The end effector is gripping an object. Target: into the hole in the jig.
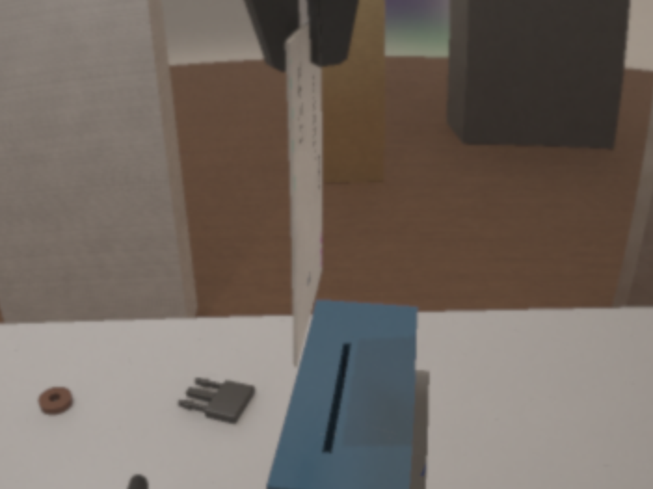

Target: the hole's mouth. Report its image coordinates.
x=338, y=392
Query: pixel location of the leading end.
x=309, y=313
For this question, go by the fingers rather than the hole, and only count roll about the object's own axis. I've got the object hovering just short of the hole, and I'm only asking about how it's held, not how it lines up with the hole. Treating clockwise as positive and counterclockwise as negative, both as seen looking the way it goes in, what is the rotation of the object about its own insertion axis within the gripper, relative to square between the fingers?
29°
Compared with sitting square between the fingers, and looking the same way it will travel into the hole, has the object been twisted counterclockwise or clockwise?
clockwise
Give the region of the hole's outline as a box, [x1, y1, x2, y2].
[321, 342, 351, 453]
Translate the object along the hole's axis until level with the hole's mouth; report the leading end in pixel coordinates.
x=310, y=389
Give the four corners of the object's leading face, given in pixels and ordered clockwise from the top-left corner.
x=318, y=272, x=321, y=272, x=297, y=364, x=294, y=364
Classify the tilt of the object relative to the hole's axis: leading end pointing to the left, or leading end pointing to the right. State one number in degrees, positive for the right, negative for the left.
-1
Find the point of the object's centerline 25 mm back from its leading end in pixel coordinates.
x=309, y=239
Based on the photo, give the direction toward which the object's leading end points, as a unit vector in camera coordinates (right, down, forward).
[0.06, 0.82, 0.57]
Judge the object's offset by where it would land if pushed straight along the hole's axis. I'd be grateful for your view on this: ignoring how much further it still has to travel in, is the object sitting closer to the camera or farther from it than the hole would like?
farther
